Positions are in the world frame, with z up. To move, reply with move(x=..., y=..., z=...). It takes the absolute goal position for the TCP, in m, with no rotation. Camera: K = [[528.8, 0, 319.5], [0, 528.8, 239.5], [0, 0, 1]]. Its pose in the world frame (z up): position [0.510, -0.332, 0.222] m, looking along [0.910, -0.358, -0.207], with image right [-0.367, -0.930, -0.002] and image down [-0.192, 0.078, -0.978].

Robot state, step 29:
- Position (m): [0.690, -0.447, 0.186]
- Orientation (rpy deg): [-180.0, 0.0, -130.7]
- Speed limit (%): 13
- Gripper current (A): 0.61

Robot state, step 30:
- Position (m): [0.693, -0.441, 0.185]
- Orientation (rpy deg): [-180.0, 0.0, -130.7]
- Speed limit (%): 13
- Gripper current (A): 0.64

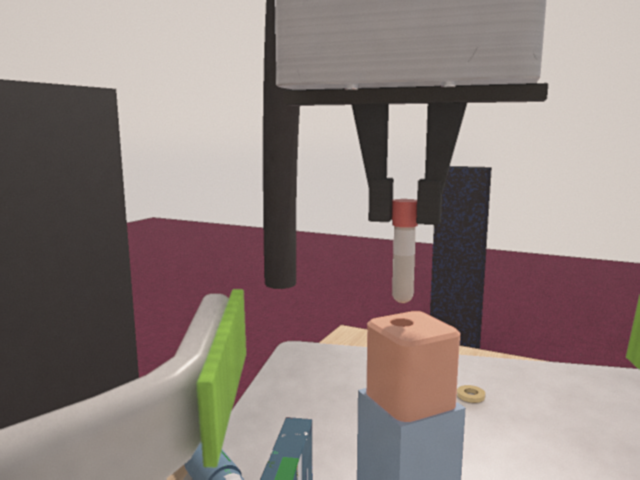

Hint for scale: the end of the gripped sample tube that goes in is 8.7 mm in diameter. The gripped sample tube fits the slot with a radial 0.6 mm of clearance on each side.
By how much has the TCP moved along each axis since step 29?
[0.003, 0.006, -0.001]

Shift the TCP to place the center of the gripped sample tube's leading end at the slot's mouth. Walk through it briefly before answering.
Now at [0.693, -0.441, 0.185]
Move by [0.000, 0.000, -0.009]
x: 0.693 + 0.000 = 0.693
y: -0.441 + 0.000 = -0.441
z: 0.185 - 0.009 = 0.176
So: move(x=0.693, y=-0.441, z=0.176)

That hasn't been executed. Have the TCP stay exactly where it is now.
move(x=0.693, y=-0.441, z=0.185)
